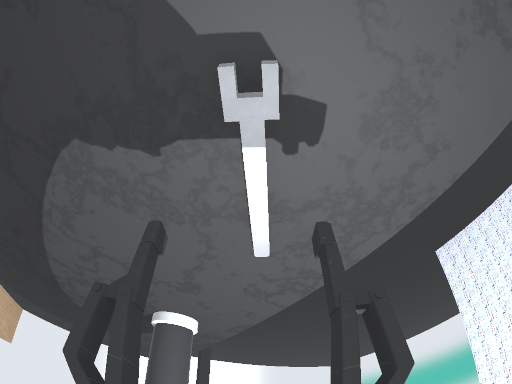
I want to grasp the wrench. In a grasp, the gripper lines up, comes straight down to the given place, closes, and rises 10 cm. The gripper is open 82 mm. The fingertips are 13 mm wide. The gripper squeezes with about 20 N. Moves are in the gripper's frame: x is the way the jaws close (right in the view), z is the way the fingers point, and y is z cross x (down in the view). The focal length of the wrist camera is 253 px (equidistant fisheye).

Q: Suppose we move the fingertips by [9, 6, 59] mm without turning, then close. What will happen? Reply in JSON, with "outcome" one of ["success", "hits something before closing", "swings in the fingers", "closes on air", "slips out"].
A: {"outcome": "success"}
